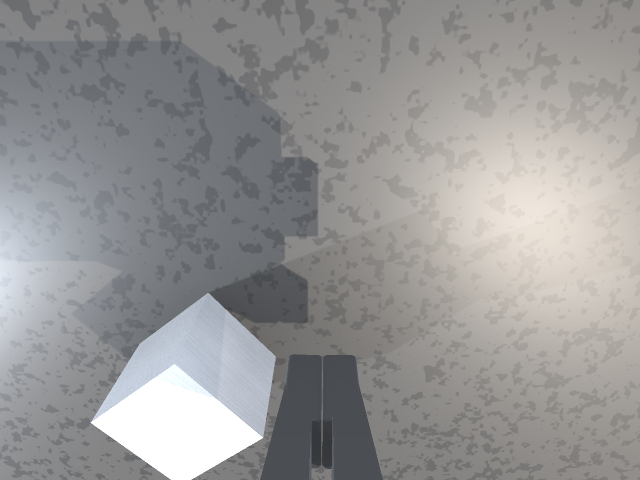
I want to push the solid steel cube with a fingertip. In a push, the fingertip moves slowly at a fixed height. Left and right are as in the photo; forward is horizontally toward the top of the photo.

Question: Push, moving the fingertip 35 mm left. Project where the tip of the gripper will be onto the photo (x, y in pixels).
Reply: (204, 376)

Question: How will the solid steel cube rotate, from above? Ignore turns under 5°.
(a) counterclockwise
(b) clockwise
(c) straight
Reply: a

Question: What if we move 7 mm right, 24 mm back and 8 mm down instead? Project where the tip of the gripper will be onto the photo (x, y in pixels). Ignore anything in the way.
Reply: (341, 415)
